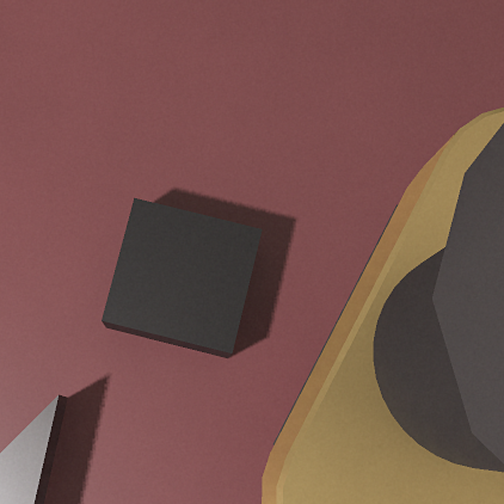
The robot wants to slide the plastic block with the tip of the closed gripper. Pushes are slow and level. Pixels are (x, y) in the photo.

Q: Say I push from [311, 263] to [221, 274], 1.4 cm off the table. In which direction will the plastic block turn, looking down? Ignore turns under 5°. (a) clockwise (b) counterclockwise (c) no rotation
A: c
